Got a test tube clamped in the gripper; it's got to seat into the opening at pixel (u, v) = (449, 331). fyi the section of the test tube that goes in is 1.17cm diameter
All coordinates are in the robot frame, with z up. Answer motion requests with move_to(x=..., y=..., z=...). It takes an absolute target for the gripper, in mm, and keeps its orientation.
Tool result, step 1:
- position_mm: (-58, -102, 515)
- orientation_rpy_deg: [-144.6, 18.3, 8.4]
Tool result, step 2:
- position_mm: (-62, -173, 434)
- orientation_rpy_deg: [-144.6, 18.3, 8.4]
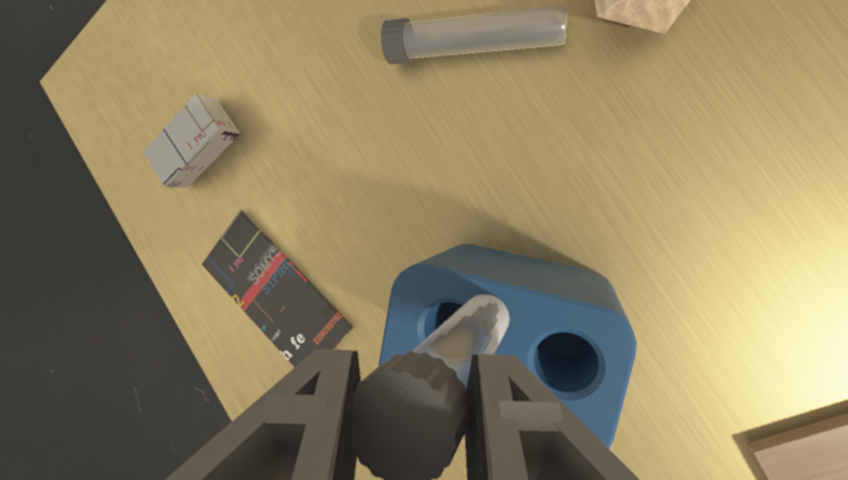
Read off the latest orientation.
[-144.6, 18.3, 8.4]
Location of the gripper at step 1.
(-58, -102, 515)
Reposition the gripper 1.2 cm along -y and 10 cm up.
move_to(x=-62, y=-185, z=534)
